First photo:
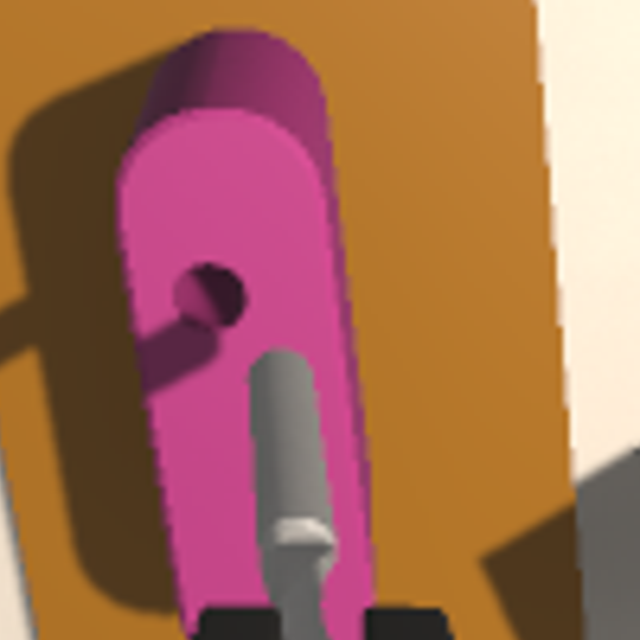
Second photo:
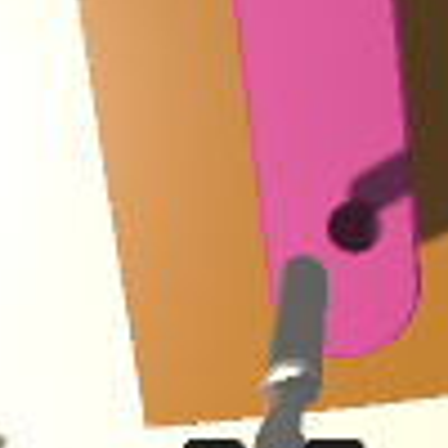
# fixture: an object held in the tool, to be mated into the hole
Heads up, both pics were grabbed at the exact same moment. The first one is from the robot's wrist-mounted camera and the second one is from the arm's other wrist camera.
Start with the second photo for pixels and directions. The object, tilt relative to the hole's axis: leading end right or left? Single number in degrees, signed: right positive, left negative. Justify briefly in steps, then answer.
Leading end at (303, 276)
30 mm back along its center line: (293, 373)
If it were straight, that would be at (313, 373)
The difference has a component of 20.0 px left
At about 8.54 px/mm, that's 20.0 / 8.54 = 2.3 mm
Its rear end leans asin(2.3 / 30) = 4° that way, so its leading end points right
Final answer: 4
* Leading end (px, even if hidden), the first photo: (279, 375)
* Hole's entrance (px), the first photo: (209, 298)
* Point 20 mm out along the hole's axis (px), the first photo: (194, 378)
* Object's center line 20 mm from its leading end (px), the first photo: (289, 473)
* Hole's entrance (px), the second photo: (355, 227)
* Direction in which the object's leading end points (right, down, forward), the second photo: [0.13, -0.24, 0.96]
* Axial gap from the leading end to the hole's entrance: 19.2 mm
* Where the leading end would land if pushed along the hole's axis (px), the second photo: (298, 228)
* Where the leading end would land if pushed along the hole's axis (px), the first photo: (285, 298)

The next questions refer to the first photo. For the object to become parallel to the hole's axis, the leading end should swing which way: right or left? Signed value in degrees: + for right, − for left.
4

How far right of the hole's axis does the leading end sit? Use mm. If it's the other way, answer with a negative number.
8.7
